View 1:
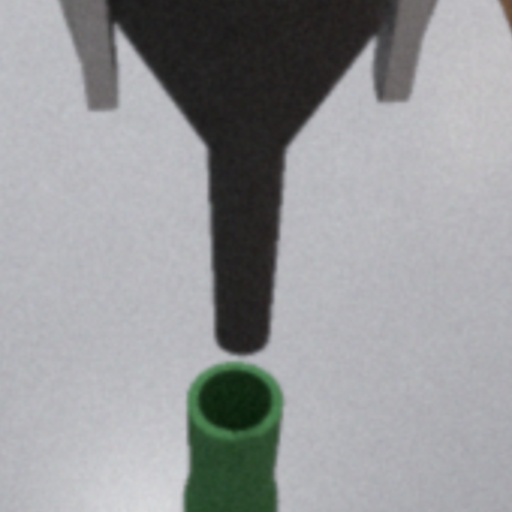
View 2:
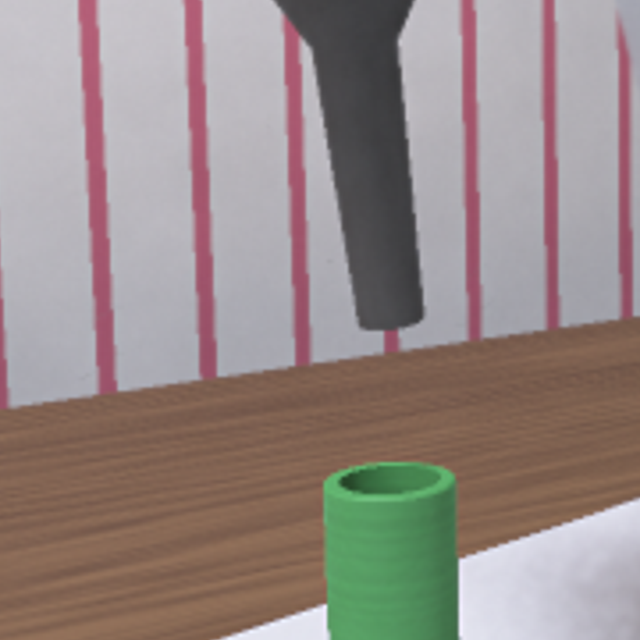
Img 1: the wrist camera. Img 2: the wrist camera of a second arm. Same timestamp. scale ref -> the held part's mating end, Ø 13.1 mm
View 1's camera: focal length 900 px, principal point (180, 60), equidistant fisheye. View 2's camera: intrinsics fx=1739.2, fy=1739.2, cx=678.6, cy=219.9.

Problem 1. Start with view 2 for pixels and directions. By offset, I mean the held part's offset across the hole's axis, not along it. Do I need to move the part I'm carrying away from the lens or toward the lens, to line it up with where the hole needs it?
I need to move it toward the lens.

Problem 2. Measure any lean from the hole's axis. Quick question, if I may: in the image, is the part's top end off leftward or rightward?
It is off 6° leftward.

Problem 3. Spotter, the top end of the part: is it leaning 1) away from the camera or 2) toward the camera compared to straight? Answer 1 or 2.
2

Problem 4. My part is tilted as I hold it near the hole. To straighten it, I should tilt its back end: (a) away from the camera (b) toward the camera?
a

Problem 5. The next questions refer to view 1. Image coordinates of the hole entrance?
(235, 399)

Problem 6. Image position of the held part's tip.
(242, 336)

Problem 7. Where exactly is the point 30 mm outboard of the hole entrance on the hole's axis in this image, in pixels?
(238, 313)

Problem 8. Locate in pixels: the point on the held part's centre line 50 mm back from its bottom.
(247, 110)

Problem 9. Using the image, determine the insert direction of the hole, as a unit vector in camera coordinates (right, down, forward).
[0.02, 0.81, 0.58]

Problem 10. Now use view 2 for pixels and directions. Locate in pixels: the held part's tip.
(391, 320)

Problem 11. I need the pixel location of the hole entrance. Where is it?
(389, 479)

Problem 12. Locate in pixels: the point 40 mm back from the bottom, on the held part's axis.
(358, 70)

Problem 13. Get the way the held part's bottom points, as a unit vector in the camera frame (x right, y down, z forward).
[0.09, 0.96, 0.25]

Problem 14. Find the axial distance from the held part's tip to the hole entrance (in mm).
25.3 mm

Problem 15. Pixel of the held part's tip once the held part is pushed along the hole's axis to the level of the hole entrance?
(395, 476)

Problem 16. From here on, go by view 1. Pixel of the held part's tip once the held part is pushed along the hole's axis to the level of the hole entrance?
(238, 407)
